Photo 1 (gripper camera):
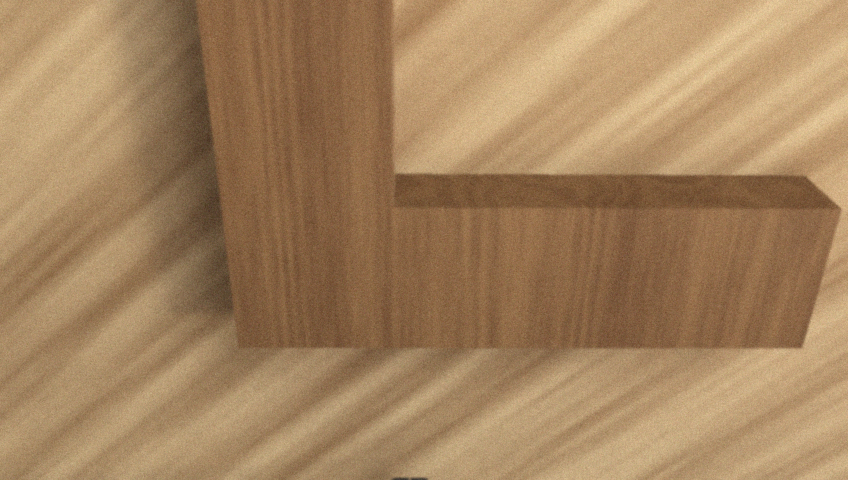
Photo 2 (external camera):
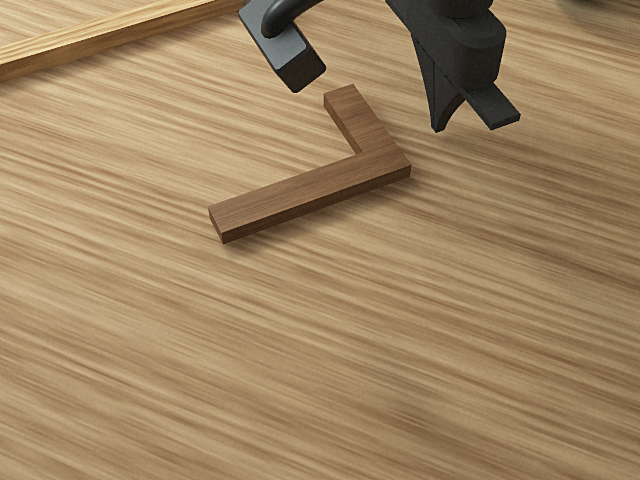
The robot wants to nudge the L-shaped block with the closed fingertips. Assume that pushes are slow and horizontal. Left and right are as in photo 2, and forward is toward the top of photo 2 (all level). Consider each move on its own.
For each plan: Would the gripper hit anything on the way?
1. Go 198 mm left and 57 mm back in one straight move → Yes
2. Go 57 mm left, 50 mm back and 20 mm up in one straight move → No
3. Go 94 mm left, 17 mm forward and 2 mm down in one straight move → Yes
